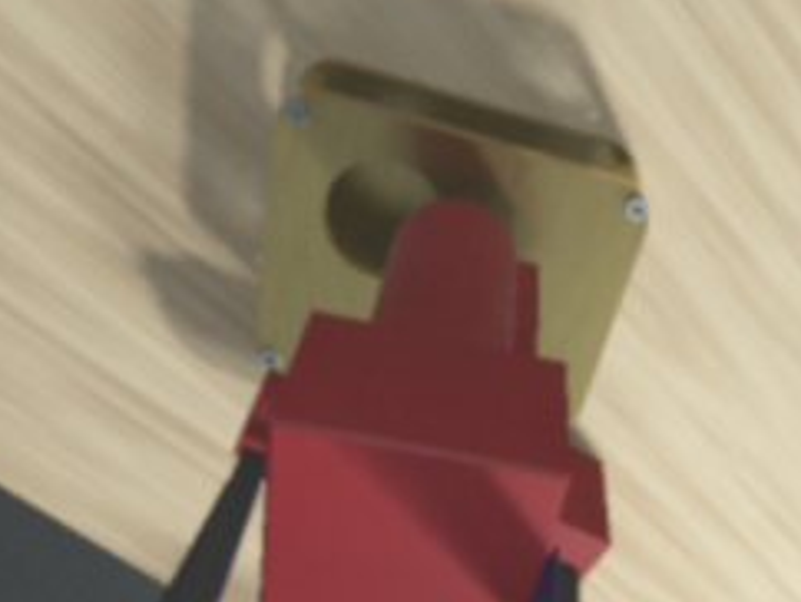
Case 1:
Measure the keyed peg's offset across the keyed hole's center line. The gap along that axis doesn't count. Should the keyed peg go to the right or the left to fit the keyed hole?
It should go to the left.
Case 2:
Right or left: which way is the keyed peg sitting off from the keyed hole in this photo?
right
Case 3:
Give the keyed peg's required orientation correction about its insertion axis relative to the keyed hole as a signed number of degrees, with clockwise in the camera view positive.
3°
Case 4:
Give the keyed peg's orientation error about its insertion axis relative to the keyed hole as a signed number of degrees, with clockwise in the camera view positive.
-3°
